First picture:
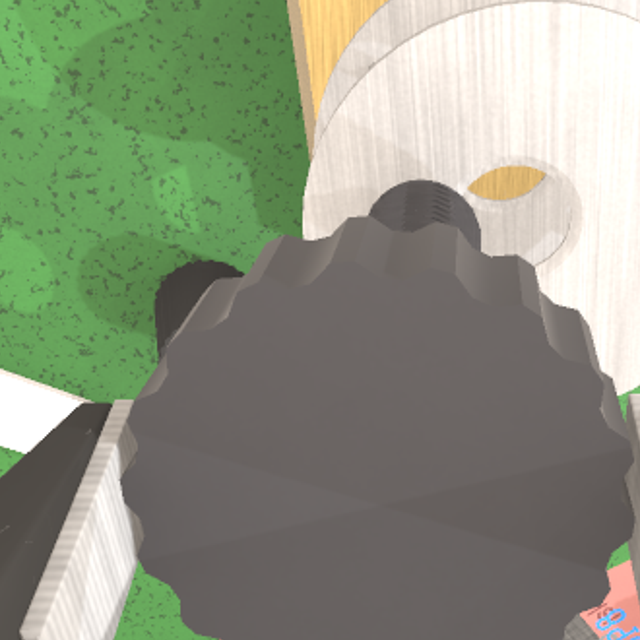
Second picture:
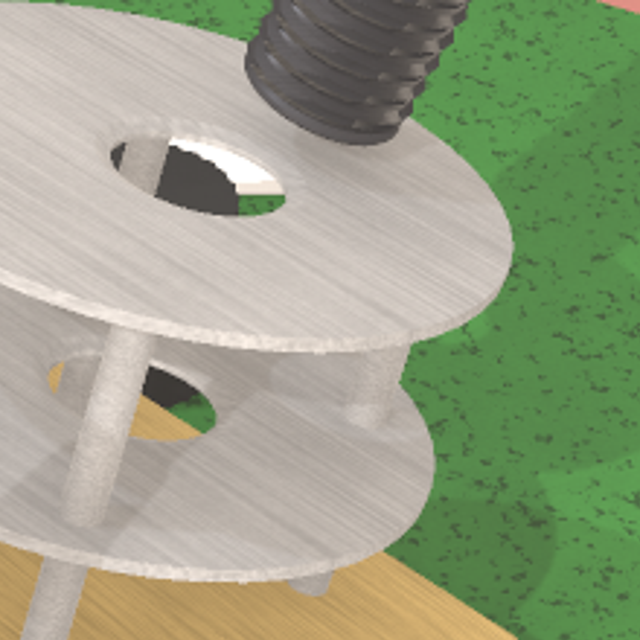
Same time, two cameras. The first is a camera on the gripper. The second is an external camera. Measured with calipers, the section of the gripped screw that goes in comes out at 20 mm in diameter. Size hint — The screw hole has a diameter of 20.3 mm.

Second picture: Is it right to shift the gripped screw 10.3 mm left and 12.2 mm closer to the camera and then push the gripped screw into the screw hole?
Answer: No. Tilt the gripped screw's rear end 11° left and 4° farther from the camera, pivoting on its tip. Then make that move, and push it straight in.
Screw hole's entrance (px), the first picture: [513, 222]
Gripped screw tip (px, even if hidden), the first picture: [422, 236]
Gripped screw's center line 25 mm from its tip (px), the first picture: [414, 285]
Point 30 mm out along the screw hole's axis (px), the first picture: [530, 313]
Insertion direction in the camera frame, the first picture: [-0.06, -0.63, 0.78]
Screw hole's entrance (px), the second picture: [201, 166]
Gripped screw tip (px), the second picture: [319, 96]
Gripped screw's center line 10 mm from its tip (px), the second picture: [360, 23]
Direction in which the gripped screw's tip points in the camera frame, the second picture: [-0.33, 0.69, 0.64]
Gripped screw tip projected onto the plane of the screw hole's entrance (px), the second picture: [302, 149]
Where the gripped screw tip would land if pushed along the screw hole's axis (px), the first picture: [422, 218]
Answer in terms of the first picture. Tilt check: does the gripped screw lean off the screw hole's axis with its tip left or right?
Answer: Right
